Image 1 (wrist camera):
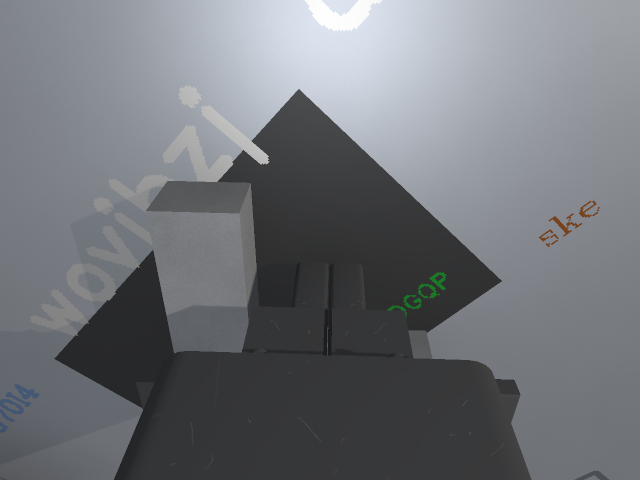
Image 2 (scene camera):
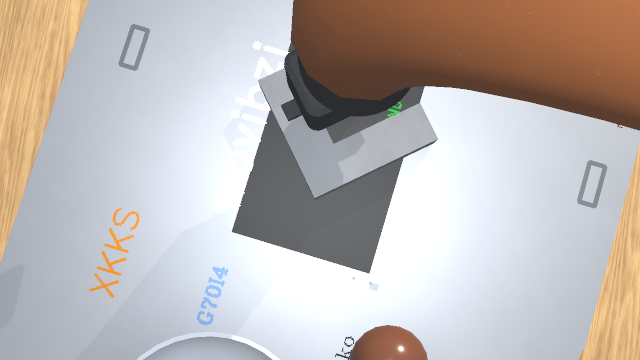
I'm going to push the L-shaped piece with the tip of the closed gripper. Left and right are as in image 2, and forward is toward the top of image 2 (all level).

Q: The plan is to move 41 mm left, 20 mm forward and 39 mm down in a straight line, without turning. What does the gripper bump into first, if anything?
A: The table
